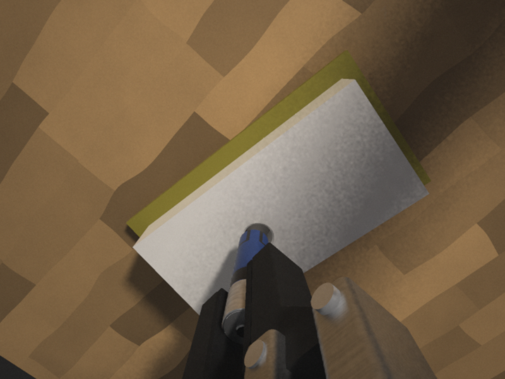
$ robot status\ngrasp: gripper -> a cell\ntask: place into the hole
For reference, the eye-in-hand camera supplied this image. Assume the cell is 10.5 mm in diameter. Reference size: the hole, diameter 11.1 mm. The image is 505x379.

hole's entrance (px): [258, 237]
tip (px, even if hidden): [253, 242]
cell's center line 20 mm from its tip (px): [250, 272]
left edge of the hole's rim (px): [243, 237]
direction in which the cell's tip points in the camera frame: [0.06, -0.31, 0.95]
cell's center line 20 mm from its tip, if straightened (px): [252, 273]
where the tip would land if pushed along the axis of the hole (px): [254, 232]

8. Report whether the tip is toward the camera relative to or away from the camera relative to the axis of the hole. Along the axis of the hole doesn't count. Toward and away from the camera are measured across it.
toward

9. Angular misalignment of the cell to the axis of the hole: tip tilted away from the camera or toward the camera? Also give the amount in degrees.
away, 0.9°

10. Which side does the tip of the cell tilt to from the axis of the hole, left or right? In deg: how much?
right, 1.8°
